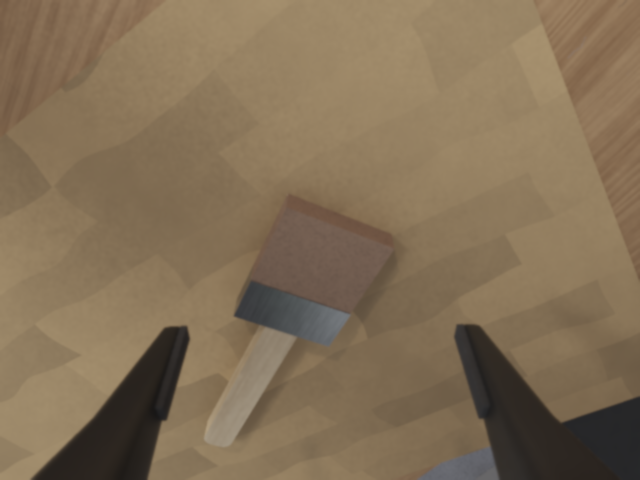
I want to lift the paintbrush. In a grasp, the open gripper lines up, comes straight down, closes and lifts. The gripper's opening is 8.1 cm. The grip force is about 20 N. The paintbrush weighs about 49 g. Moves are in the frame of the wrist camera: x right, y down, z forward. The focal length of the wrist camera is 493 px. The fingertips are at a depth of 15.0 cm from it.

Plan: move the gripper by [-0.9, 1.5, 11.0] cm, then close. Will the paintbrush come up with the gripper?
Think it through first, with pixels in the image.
Open fingertips: [227, 321] and [381, 320]
Their height above the table: 0.8 cm
Way in: clear.
The fingers overlap it by 0.5 cm from their tips.
Width at the pads: 4.2 cm
Once gripped, the pads press on it about 25° from head-on.
Weight: about 49 g
Center of mass: [283, 322], 0.7 cm horizontally from the middle of where it's gripped
The pads can hold that.
Answer: Yes

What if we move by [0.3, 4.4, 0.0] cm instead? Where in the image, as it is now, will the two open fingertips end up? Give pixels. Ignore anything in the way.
[198, 475] and [463, 473]

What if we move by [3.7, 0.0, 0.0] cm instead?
[311, 331] and [576, 329]

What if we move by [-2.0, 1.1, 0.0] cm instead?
[123, 367] and [389, 366]
